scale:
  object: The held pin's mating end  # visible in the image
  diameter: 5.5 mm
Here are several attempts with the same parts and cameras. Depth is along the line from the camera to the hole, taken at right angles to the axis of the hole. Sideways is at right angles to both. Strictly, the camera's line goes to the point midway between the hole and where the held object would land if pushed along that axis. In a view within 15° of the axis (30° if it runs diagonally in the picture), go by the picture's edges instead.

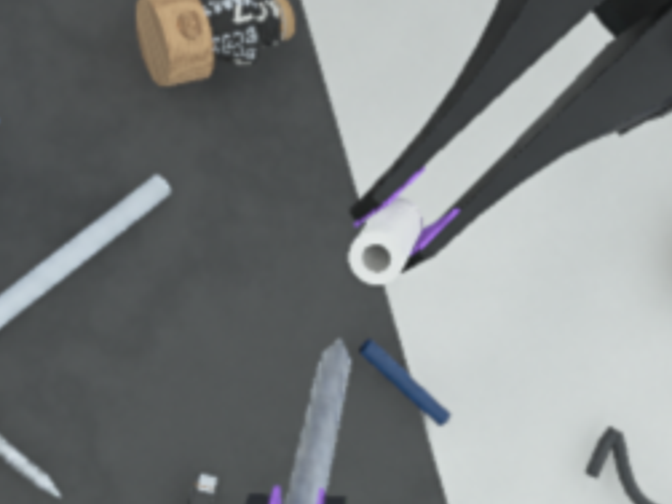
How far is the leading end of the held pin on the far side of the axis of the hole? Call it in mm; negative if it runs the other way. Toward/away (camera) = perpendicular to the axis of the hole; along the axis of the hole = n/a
8.6

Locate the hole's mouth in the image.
(376, 258)

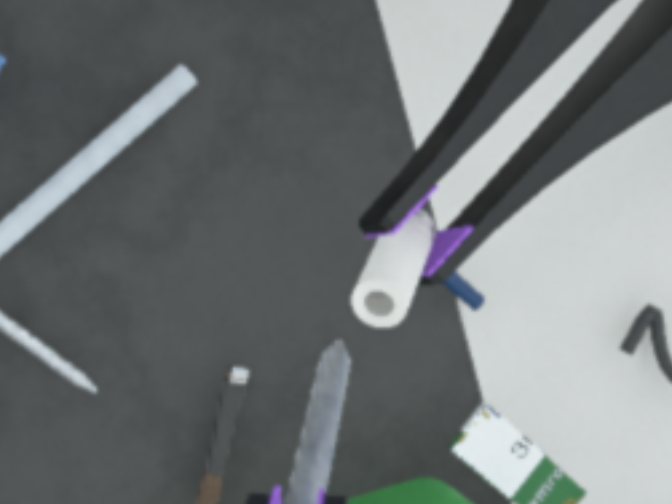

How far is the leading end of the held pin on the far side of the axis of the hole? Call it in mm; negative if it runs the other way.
-1.4

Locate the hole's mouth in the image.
(379, 303)
